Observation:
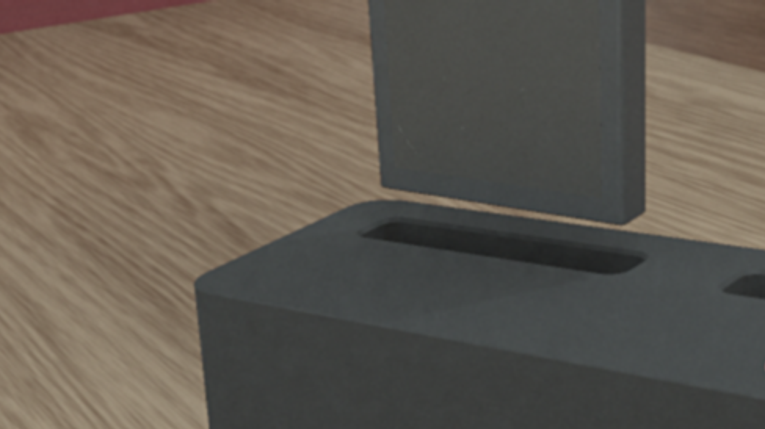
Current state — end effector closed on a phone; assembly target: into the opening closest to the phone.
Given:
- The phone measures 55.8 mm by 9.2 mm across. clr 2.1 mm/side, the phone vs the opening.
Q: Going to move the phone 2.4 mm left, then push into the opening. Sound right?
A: Not yet. Swing the phone's back end 2° farther from the camera, pivoting on its leading end. Then make that move, and slide it straight in.
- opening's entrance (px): x=496, y=244
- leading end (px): x=507, y=199
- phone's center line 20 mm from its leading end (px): x=504, y=99
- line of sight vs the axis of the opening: 72°
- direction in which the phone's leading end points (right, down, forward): [0.09, 0.90, 0.42]
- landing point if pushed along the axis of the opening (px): x=509, y=245
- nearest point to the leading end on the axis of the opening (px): x=495, y=198
